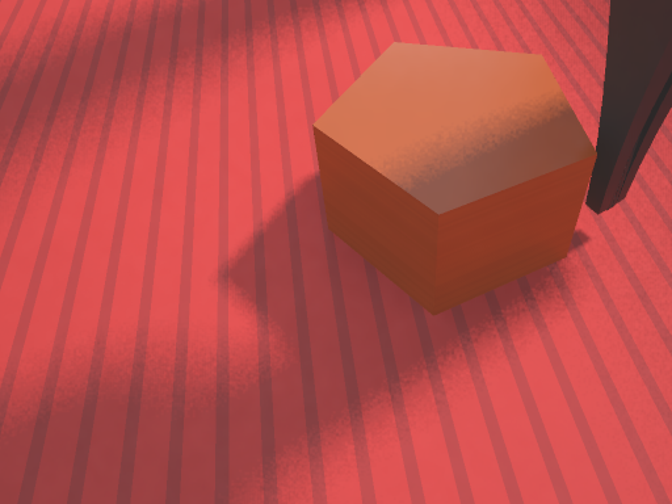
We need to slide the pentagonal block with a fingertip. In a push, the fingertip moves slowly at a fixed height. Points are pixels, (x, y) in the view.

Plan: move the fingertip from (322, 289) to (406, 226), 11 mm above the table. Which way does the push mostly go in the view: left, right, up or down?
right

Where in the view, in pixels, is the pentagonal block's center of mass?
(452, 166)

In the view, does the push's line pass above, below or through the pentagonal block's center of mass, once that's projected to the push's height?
Through it

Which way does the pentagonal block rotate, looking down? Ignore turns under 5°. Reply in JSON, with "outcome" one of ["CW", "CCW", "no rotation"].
{"outcome": "no rotation"}
